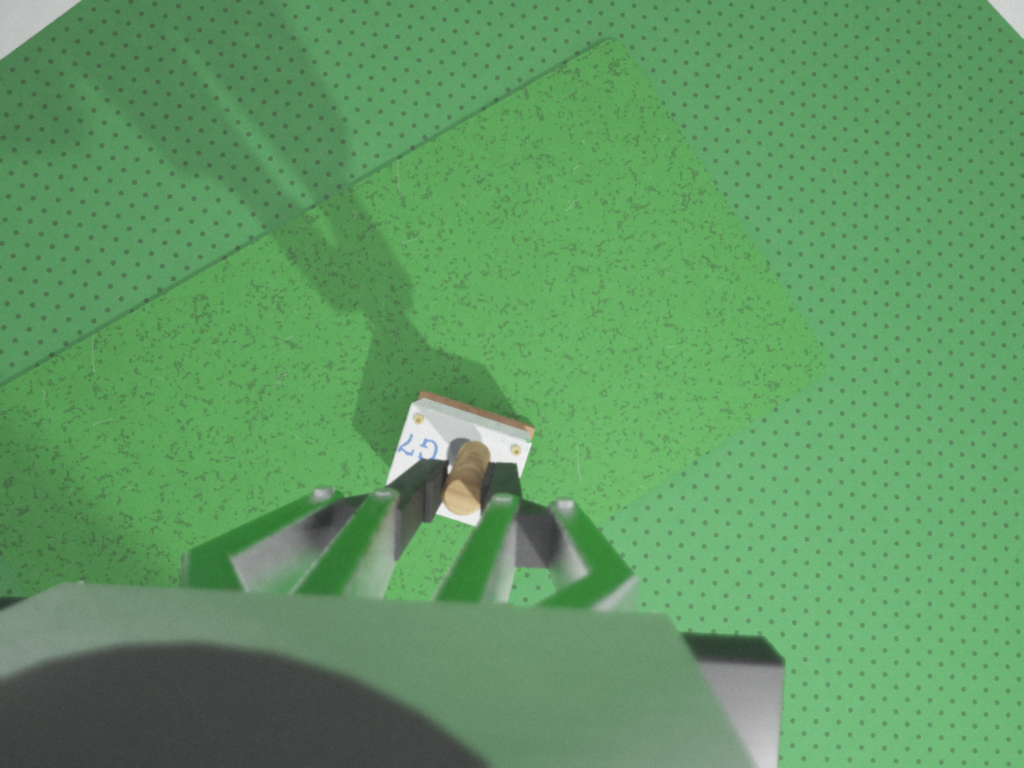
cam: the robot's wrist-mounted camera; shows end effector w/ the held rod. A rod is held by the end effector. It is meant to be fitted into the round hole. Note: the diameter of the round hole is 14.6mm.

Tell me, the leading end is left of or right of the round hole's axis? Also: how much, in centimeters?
0.64 cm right
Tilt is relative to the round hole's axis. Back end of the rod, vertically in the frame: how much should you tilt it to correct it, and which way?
3°, up
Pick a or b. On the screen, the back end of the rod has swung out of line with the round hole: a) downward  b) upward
a
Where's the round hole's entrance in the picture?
(461, 454)
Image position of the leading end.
(474, 456)
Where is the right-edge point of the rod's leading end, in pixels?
(488, 456)
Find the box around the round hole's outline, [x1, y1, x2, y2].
[445, 438, 477, 470]
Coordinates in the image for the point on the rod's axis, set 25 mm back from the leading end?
(469, 473)
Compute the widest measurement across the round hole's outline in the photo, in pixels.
33
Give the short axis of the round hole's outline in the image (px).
32
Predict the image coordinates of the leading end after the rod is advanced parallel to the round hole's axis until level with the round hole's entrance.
(475, 453)
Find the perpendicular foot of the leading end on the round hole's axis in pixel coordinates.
(460, 456)
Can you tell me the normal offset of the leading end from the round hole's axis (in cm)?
0.64
